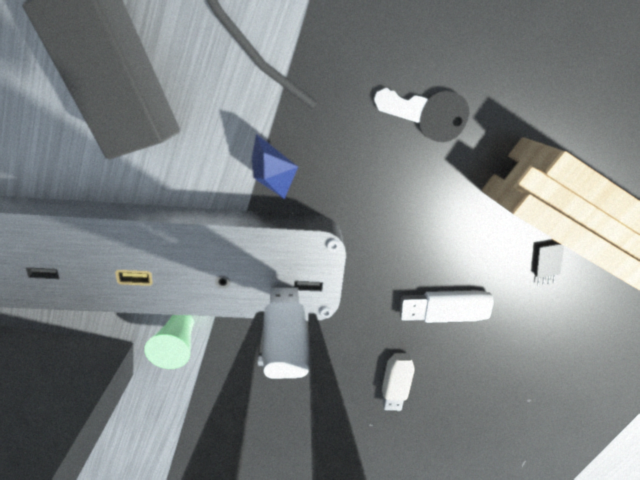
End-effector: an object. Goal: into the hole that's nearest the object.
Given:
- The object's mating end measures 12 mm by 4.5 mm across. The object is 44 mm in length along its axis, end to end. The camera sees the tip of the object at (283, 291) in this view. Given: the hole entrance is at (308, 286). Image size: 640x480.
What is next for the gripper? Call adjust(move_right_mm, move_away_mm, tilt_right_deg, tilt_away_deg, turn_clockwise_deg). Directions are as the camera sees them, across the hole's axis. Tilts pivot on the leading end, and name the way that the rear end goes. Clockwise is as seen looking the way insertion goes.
adjust(10.6, -2.8, -4, -1, 1)

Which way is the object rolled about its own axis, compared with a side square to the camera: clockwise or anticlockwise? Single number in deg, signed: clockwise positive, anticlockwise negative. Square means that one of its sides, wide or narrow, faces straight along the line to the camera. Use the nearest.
3
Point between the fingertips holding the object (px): (286, 315)
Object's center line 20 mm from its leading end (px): (284, 322)
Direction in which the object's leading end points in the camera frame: [-0.10, -0.44, 0.89]
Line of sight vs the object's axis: 35°

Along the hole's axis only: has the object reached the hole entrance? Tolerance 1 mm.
Yes
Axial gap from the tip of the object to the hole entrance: 0.001 m
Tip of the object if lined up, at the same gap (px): (308, 286)
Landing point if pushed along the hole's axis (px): (284, 291)
